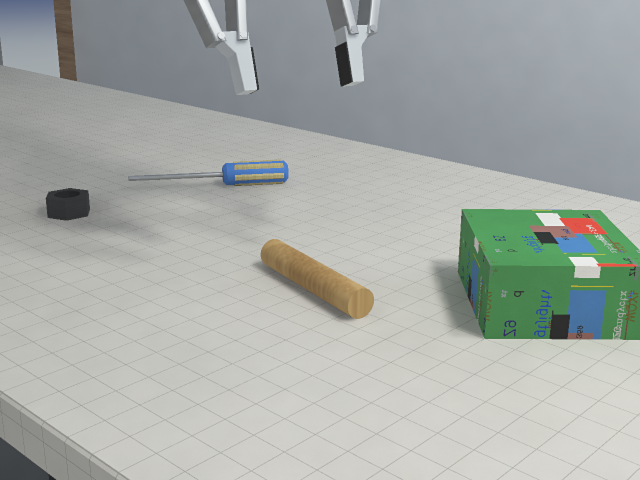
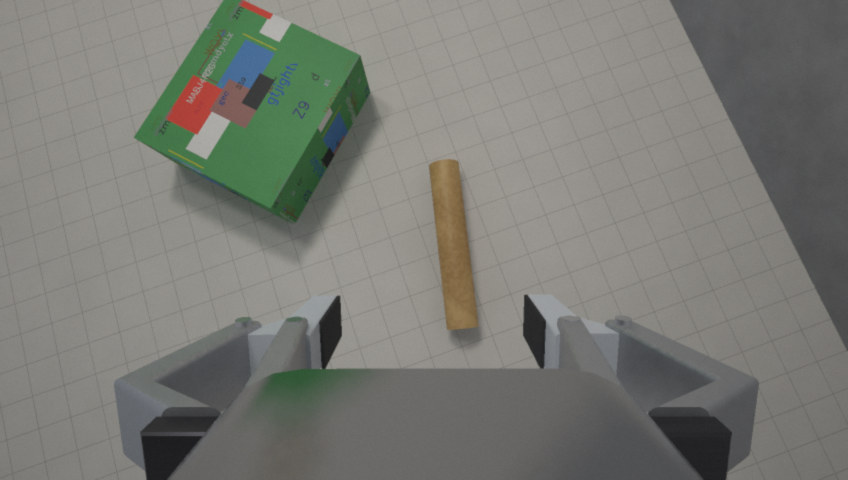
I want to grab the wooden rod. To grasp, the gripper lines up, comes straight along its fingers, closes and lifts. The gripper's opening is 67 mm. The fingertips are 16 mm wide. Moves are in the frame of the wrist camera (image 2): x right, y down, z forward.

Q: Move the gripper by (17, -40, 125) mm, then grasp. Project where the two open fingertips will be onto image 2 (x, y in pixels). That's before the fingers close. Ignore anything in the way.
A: (402, 221) and (506, 220)

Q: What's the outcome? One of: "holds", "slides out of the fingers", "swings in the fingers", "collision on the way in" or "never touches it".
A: holds
